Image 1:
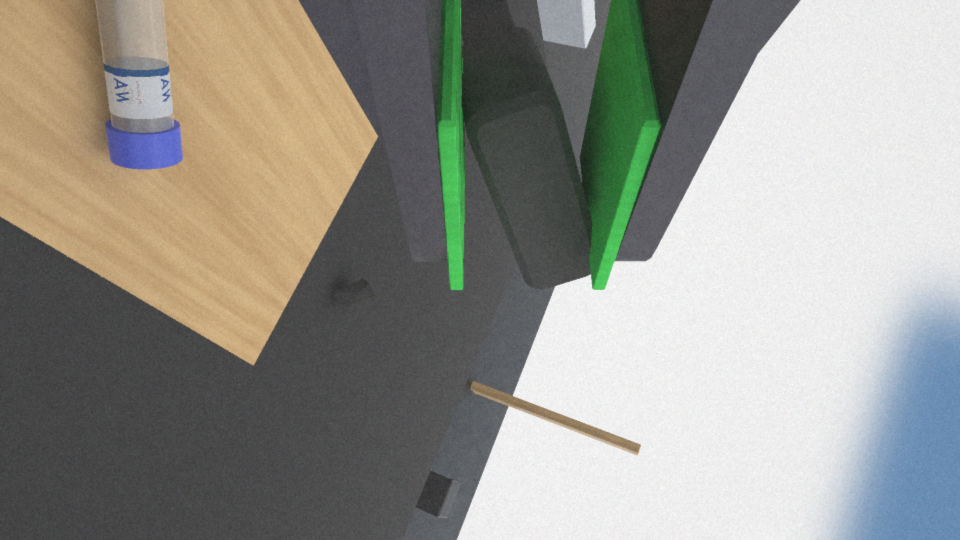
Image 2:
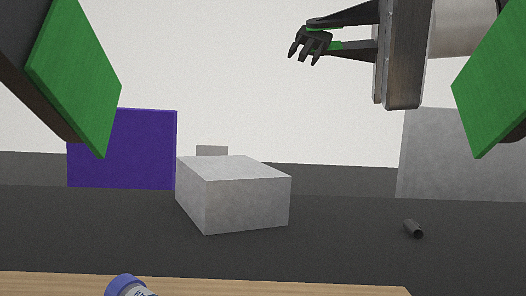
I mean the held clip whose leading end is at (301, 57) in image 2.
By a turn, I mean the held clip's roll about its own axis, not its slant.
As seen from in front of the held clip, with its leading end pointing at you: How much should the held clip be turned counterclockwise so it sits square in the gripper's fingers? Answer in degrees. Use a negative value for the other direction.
18
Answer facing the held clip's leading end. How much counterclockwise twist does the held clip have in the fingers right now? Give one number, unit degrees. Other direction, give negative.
-18
